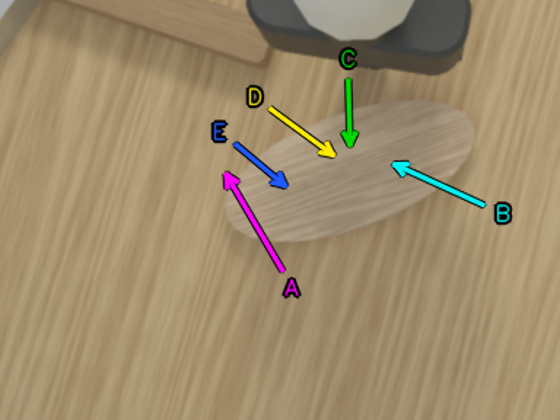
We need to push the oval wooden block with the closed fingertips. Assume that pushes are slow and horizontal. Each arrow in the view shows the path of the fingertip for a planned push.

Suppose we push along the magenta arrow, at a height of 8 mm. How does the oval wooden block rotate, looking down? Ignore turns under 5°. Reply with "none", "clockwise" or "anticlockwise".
clockwise
